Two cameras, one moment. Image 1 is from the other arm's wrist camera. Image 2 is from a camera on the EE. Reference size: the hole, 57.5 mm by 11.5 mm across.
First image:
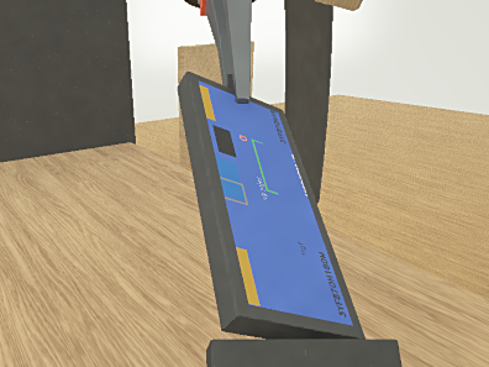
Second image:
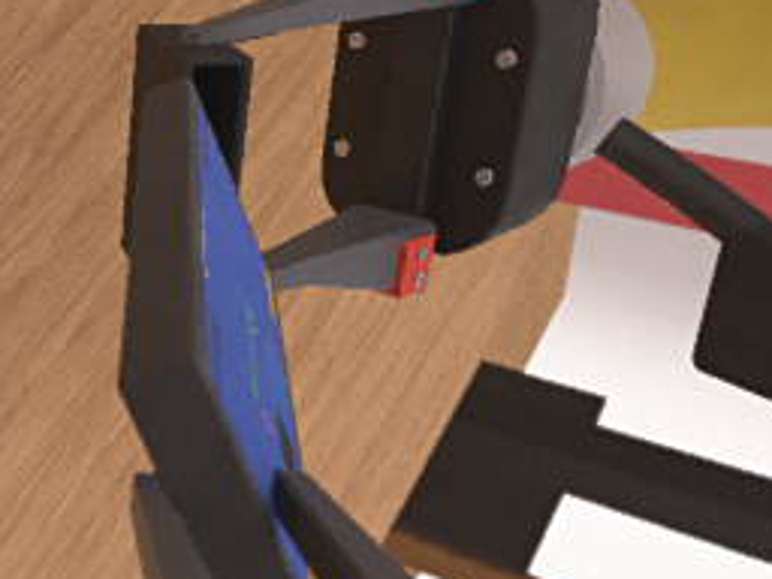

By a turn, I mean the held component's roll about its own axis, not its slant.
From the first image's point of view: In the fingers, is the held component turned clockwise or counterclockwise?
clockwise
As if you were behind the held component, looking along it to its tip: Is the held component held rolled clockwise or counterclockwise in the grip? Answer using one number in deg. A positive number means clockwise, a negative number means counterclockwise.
-27
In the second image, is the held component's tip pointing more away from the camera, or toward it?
away
